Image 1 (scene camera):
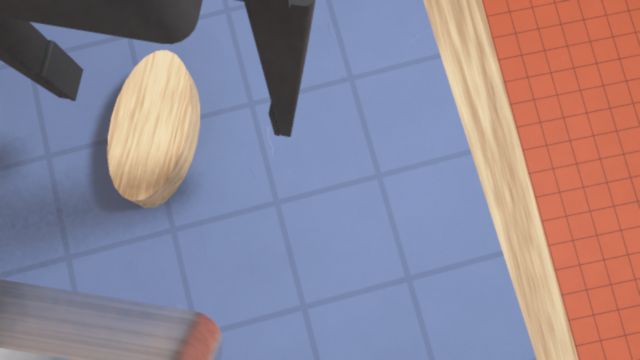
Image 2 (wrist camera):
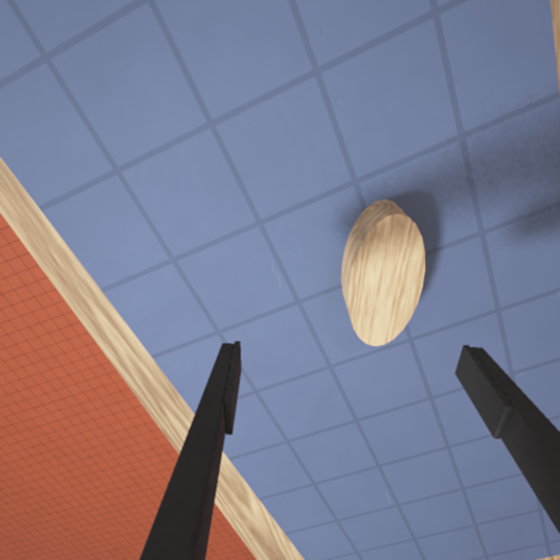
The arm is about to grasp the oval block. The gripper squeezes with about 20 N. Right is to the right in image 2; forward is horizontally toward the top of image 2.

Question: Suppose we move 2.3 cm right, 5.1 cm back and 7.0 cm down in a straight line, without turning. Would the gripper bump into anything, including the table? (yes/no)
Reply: no
